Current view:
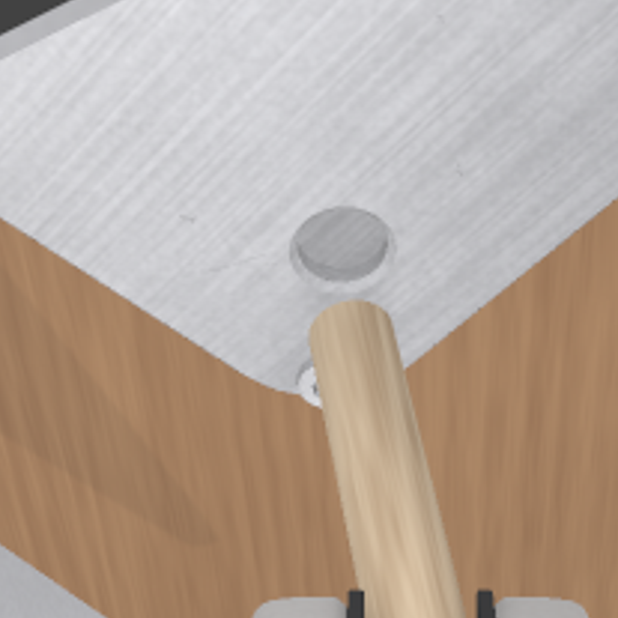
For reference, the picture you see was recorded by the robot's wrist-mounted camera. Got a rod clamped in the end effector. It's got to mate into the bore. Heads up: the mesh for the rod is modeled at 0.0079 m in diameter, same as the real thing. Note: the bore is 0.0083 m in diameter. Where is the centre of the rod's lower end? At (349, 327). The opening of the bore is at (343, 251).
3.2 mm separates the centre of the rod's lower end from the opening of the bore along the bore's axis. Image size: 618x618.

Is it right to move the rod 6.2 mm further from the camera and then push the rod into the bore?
Not yet. That move goes the wrong way. Swing the rod's rear end 5.3° to the left, pivoting on its leading end. Move the rod 6.2 mm nearer to the camera. Then push it straight in.
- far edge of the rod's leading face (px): (351, 351)
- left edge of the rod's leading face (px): (316, 332)
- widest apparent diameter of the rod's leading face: 66 px
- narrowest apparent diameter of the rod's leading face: 50 px
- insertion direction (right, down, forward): [-0.07, -0.78, 0.62]
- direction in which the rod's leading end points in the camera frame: [-0.16, -0.78, 0.61]
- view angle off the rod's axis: 41.9°
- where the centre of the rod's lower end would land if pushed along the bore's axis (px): (347, 304)
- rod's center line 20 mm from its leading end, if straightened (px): (362, 482)
